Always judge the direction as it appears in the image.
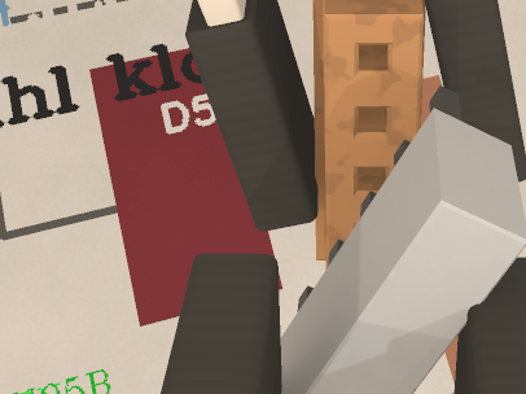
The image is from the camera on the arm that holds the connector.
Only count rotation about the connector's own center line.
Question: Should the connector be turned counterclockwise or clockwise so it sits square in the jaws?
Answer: Counterclockwise
